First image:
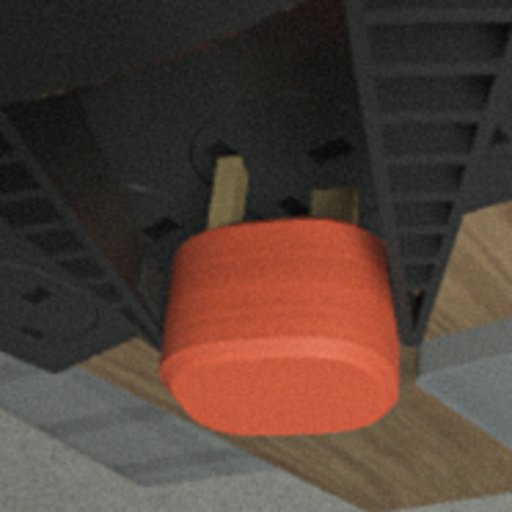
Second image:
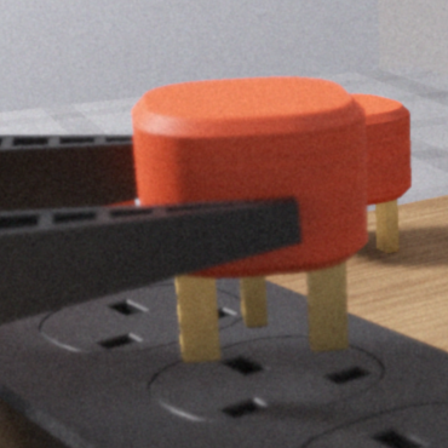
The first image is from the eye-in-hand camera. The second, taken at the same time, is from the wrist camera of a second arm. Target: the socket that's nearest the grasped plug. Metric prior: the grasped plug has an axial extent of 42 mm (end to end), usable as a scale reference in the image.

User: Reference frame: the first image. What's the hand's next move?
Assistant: Roll the grasped plug 27 degrees anticlockwise, as seen from its tail end. Move the grasped plug 1 mm further from the camera. Then push it straight in.
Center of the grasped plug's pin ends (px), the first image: (296, 195)
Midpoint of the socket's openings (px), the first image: (297, 166)
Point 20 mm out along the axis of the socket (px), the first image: (288, 252)
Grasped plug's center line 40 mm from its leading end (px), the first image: (280, 390)
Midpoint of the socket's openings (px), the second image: (266, 376)
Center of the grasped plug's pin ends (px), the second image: (259, 335)
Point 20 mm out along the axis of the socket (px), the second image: (259, 269)
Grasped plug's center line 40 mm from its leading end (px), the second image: (246, 107)
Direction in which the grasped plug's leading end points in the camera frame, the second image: [0.03, 0.91, 0.42]
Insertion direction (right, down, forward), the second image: [0.04, 0.90, 0.42]
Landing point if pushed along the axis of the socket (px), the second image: (262, 375)
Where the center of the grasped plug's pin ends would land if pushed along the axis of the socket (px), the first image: (299, 163)
